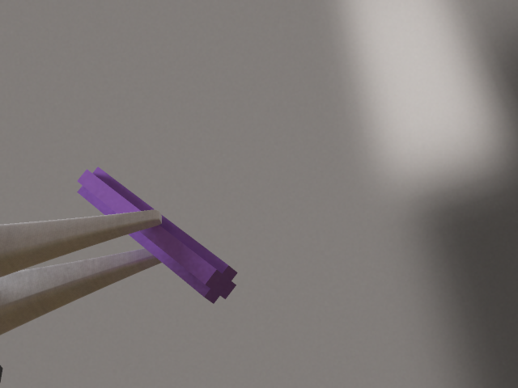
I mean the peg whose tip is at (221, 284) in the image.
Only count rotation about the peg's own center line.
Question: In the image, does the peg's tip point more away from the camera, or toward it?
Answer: Toward
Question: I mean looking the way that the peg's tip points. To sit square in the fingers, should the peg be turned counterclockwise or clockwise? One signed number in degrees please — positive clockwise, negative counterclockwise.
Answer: -19
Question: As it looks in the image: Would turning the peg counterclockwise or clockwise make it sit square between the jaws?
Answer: Clockwise
